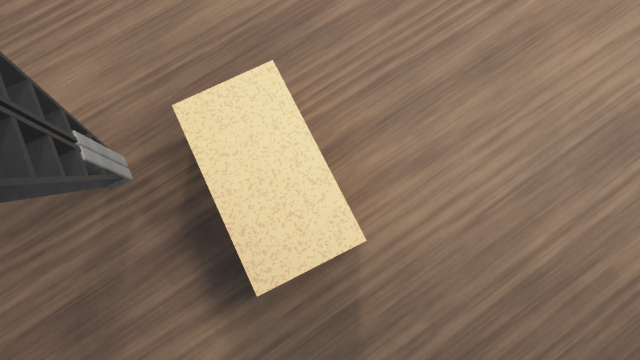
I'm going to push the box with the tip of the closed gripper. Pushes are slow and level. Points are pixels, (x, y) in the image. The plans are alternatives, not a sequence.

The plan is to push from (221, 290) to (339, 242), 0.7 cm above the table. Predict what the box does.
It slides, and turns counterclockwise by about 40° (seen from above).

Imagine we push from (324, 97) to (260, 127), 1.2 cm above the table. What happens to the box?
It slides, and turns counterclockwise by about 20° (seen from above).

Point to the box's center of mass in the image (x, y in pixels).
(270, 178)

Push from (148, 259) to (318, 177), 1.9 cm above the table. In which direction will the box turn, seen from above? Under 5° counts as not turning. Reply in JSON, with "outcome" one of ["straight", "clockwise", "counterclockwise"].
{"outcome": "counterclockwise"}

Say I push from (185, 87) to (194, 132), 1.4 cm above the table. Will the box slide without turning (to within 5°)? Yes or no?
No
